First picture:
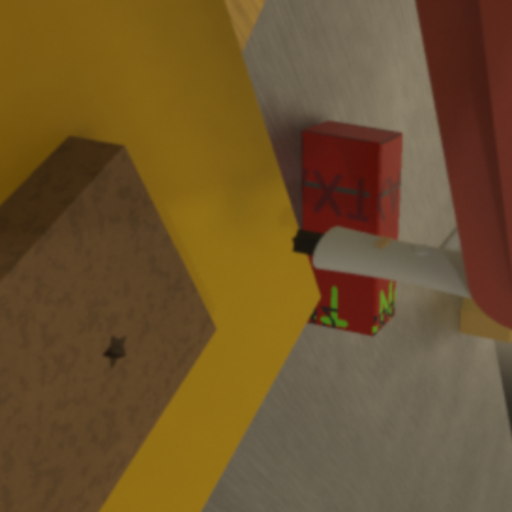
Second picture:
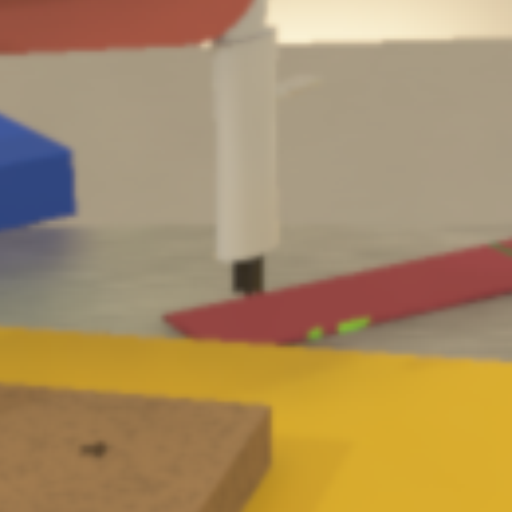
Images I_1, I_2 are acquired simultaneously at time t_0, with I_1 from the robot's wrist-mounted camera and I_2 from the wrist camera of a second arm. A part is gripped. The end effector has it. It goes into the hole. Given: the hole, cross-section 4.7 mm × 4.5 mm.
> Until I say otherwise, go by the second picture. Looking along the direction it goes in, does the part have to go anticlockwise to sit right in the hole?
Yes

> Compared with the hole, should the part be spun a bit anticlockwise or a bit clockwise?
anticlockwise

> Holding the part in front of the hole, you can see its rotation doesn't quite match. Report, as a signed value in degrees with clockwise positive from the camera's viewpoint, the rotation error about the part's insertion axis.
+21 degrees

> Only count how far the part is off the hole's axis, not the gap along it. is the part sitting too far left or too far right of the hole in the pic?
too far right

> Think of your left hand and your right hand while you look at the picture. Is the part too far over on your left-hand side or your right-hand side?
It's too far over on the right-hand side.

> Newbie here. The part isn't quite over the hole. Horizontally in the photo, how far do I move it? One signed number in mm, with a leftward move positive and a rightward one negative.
+18.3 mm

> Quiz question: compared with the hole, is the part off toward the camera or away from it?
Away from it

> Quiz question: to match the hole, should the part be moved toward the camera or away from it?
Toward it

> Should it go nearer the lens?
Yes
